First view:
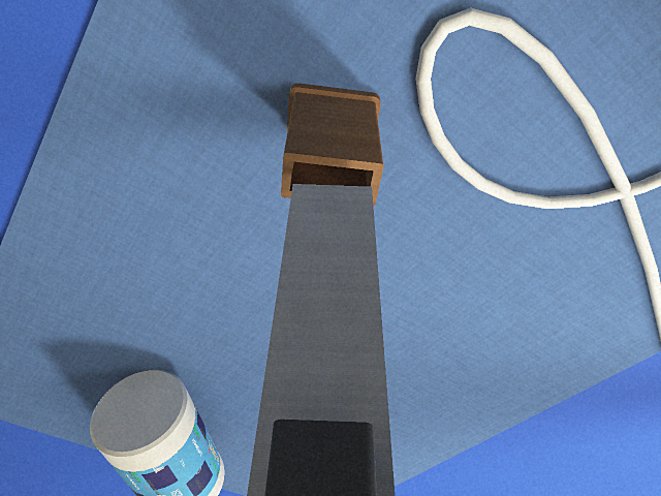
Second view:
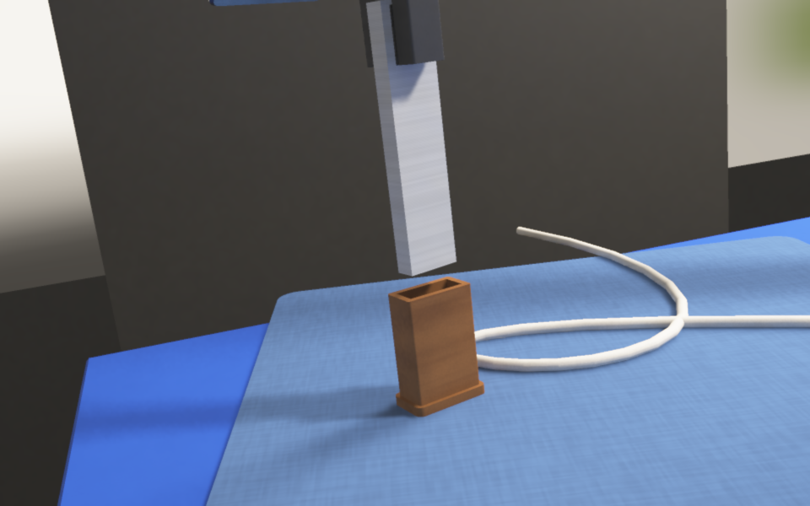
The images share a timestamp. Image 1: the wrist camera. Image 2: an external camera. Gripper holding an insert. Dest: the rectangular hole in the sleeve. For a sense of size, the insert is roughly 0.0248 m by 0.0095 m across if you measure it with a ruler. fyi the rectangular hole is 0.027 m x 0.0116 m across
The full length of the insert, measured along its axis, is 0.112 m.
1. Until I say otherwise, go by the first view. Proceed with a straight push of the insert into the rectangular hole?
No. Twist the insert 5 degrees clockwise, as seen from its rear end. Then guide it straight in.
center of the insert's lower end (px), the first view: [332, 197]
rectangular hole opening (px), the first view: [330, 181]
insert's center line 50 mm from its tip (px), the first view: [327, 315]
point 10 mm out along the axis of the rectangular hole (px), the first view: [330, 198]
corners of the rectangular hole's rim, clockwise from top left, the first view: [292, 161], [373, 170], [367, 199], [289, 191]
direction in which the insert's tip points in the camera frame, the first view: [0.02, -0.65, 0.76]
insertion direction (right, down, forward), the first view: [0.02, -0.65, 0.76]
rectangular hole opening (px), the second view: [429, 288]
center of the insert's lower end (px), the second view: [427, 267]
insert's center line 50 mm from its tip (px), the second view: [415, 153]
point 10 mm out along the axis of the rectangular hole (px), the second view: [426, 266]
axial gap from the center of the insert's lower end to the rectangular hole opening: 9.8 mm
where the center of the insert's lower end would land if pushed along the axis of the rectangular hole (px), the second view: [430, 288]
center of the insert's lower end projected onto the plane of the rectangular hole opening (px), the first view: [332, 181]
